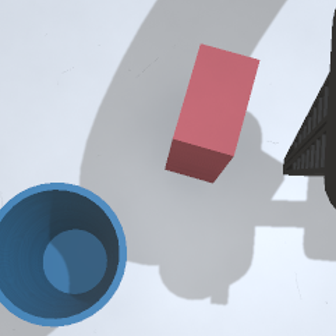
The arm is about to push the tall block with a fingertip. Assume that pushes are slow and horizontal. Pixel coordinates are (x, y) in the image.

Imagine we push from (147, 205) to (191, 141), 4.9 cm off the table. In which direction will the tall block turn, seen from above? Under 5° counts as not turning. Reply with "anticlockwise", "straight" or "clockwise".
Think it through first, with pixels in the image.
In the image, it goes mostly up.
The center of mass is at (207, 120). Projected to the push's height, it's at (210, 113).
The push's line passes through the center of mass.
Pushing up, through the center of mass, slides it with almost no turn.
Answer: straight
